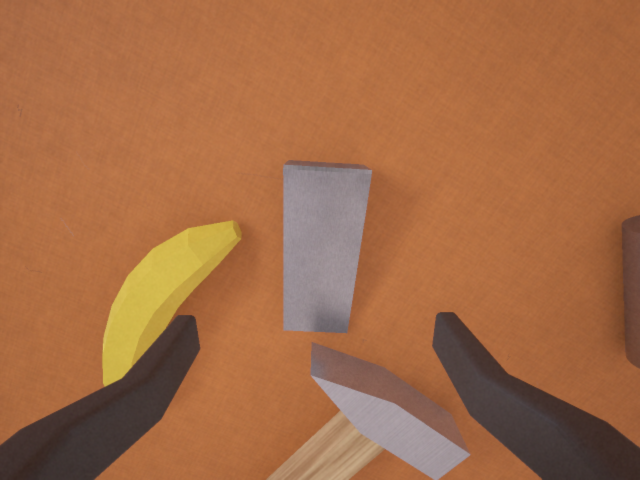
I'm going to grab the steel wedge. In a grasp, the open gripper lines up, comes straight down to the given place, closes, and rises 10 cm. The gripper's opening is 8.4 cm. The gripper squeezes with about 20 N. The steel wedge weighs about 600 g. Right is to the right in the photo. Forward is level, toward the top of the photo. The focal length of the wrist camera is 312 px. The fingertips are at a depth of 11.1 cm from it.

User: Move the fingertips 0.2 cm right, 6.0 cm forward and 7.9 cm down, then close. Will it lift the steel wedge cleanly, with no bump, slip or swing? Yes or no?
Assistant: No

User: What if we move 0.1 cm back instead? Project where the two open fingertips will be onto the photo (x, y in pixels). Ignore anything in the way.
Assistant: [197, 335] and [432, 332]

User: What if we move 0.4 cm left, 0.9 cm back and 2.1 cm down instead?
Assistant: [208, 322] and [404, 320]

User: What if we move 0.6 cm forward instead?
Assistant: [196, 320] and [435, 317]

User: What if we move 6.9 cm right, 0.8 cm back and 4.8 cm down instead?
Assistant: [370, 289] and [534, 287]

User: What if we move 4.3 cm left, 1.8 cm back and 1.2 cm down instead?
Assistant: [107, 353] and [312, 351]

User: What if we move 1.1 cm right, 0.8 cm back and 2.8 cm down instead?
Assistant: [247, 312] and [434, 310]
